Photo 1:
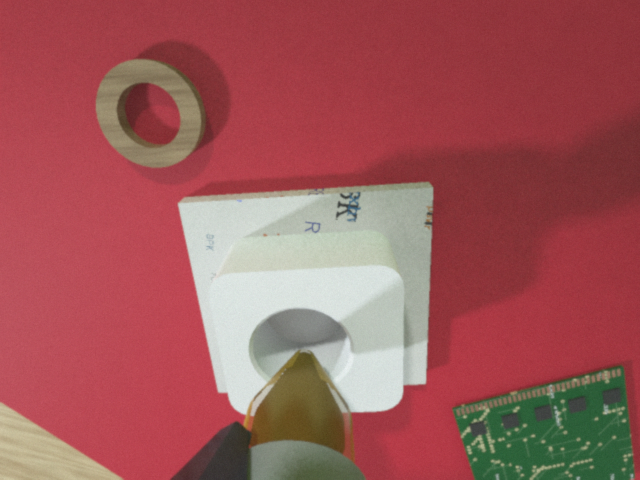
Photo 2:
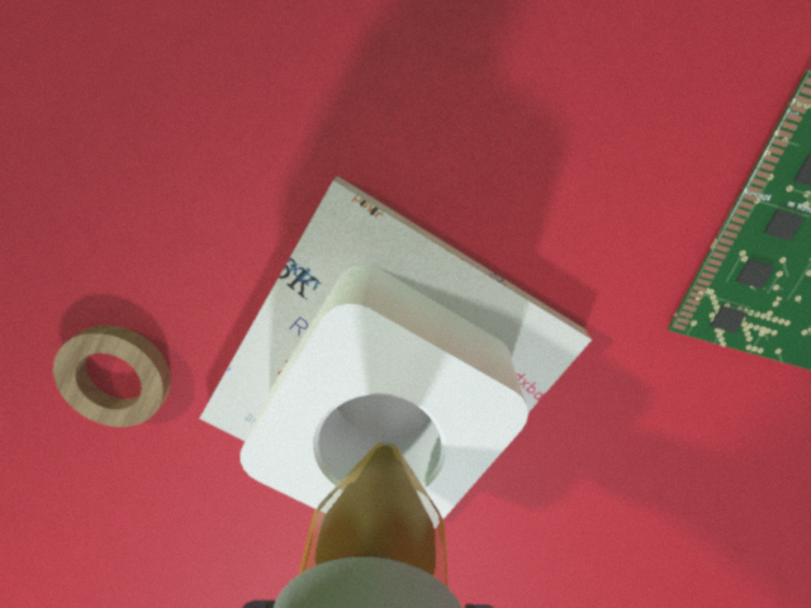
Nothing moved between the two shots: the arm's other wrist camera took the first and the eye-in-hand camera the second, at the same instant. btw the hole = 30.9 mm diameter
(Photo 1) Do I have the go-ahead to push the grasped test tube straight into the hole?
Yes. It's lined up and straight, so guide it straight in.
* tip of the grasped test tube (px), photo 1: (304, 357)
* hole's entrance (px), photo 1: (301, 352)
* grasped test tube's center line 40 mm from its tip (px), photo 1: (294, 475)
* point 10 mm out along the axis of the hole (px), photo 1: (299, 374)
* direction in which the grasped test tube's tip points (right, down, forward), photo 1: [0.02, -0.40, 0.92]
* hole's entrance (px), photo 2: (379, 449)
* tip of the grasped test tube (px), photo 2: (385, 452)
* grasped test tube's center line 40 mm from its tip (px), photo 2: (371, 601)
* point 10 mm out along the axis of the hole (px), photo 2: (376, 477)
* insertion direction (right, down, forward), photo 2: [0.03, -0.39, 0.92]
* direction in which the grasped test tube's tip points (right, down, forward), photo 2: [0.03, -0.40, 0.92]
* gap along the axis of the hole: 1.1 mm
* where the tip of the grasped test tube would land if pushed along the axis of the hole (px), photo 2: (385, 449)
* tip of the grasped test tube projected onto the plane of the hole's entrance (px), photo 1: (304, 355)
